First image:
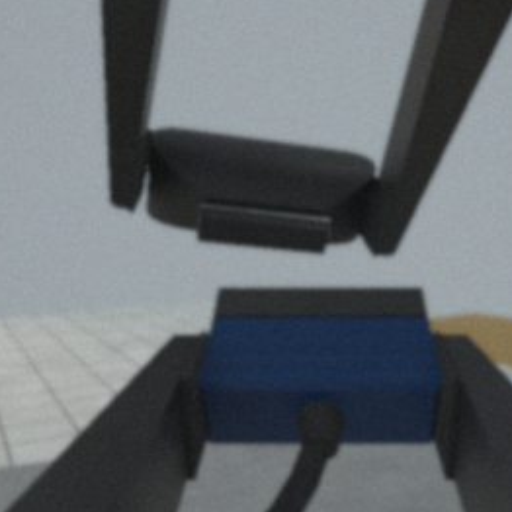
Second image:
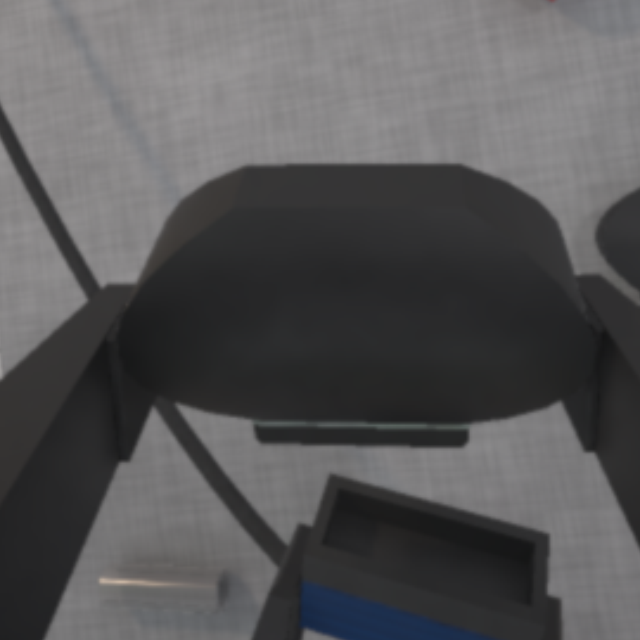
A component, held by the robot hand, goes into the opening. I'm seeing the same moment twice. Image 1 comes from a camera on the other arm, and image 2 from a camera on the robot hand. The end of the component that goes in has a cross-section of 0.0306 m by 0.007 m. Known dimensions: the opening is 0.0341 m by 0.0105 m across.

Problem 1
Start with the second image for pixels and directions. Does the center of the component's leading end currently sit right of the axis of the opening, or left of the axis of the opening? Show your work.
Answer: Leading end at (362, 427), opening at (429, 543)
Gap along the axis ≈ 26.2 mm
Pushed straight in, it lands at (352, 527)
Its miss has a component of 78.9 px left
Scale that way ≈ 6.1 px/mm
Offset = 78.9 / 6.1 = 12.9 mm
Answer: Left
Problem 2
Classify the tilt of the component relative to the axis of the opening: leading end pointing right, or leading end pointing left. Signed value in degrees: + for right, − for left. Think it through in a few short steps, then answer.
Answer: Leading end at (362, 427)
30 mm back along its center line: (354, 267)
If it were straight, that would be at (377, 275)
The difference has a component of 25.1 px left
At about 7.82 px/mm, that's 25.1 / 7.82 = 3.2 mm
Its tail end leans asin(3.2 / 30) = 6° that way, so its leading end points right
Answer: +6
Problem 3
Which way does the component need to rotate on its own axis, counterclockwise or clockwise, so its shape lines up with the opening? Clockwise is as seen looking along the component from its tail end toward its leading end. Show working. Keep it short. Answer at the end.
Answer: Across its leading end, its midline runs from (265, 425) to (461, 429)
Matched to the opening, that would run from (270, 410) to (460, 445)
So it's rolled about 11° counterclockwise
Answer: Clockwise
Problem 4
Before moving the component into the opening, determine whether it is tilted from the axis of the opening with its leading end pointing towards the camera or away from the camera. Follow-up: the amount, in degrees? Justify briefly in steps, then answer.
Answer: Leading end at (362, 427)
30 mm back along its center line: (354, 267)
If it were straight, that would be at (377, 275)
The difference has a component of 5.7 px away from the camera
At about 5.36 px/mm, that's 5.7 / 5.36 = 1.1 mm
Its tail end leans asin(1.1 / 30) = 2° that way, so its leading end points towards the camera
Answer: 2° towards
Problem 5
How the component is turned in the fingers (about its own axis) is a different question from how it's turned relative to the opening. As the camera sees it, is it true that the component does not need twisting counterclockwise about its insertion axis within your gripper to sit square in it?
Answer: No
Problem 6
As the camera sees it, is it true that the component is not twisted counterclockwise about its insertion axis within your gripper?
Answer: Yes
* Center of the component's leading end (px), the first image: (264, 236)
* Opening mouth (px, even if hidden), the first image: (320, 317)
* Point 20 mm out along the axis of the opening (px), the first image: (320, 256)
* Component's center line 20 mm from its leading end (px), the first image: (261, 194)
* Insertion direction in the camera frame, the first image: [0.00, 0.56, -0.83]
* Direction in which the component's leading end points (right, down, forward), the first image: [0.11, 0.53, -0.84]
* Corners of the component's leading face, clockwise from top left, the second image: (268, 407), (459, 411), (462, 448), (261, 444)
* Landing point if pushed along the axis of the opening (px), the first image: (254, 312)
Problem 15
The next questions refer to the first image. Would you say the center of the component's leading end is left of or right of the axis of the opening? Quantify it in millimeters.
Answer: 12.9 mm left
